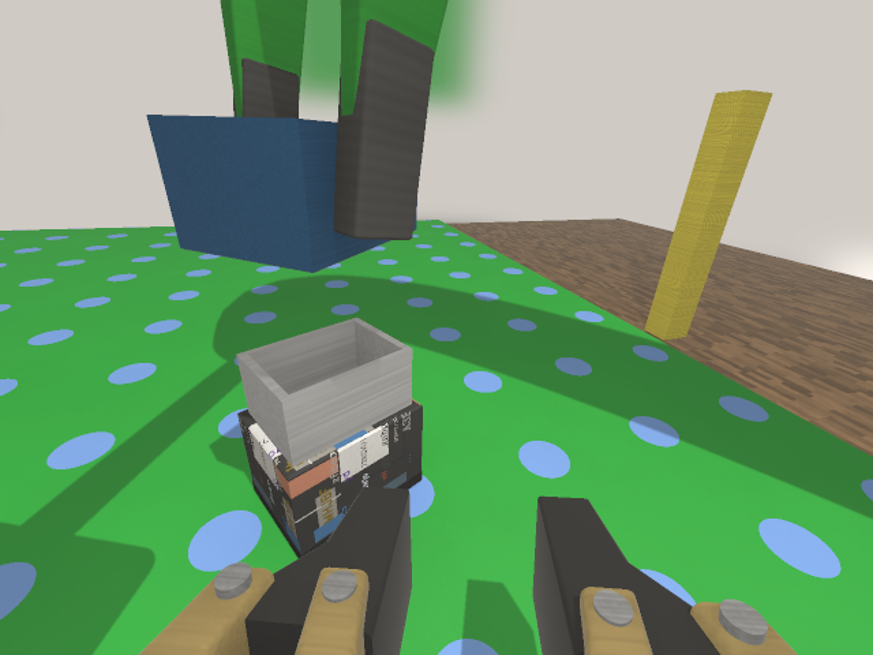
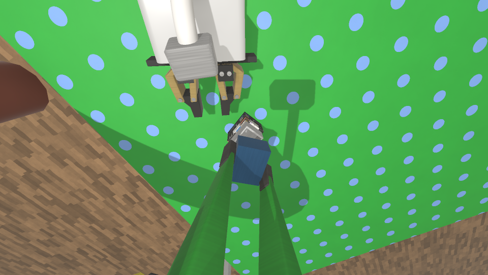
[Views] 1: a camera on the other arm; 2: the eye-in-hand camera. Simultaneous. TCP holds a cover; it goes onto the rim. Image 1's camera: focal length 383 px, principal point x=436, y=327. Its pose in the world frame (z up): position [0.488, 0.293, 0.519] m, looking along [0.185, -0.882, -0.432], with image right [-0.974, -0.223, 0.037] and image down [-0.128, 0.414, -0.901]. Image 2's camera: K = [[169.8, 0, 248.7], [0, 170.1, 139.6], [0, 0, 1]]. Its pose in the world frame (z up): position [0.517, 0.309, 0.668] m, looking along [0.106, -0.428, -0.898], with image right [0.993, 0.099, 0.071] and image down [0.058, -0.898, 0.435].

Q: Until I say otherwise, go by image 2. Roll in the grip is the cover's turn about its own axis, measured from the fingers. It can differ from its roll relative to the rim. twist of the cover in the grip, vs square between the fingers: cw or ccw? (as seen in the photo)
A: ccw

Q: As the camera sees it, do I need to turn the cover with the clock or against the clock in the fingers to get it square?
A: with

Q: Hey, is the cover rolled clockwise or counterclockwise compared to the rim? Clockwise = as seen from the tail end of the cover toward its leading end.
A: Counterclockwise

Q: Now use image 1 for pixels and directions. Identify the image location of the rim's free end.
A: x=327, y=351

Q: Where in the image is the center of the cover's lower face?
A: x=315, y=238

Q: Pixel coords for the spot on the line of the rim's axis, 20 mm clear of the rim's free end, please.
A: x=320, y=283

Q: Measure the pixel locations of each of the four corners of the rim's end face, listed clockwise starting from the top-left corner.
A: x=236, y=354, x=357, y=317, x=412, y=348, x=281, y=402

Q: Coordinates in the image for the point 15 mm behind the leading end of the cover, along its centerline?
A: x=308, y=172

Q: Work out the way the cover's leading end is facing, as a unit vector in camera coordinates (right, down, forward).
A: [-0.04, 0.90, 0.44]

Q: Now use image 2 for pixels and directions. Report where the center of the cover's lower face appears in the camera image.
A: x=247, y=154

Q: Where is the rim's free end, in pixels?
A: x=246, y=142

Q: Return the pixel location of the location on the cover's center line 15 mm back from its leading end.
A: x=248, y=161

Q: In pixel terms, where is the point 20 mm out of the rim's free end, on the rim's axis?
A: x=247, y=150

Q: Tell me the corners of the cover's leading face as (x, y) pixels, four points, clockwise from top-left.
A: x=238, y=134, x=267, y=141, x=256, y=172, x=229, y=167

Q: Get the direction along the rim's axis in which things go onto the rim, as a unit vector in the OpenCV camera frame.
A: [-0.07, -0.44, 0.90]

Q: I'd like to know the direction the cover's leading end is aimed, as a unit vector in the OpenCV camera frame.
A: [-0.07, -0.43, 0.90]

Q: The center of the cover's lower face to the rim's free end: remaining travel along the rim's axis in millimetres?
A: 31.5 mm

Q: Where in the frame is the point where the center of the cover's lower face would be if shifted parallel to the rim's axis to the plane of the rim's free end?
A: x=246, y=142

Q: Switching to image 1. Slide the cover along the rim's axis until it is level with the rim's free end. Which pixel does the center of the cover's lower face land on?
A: x=326, y=351
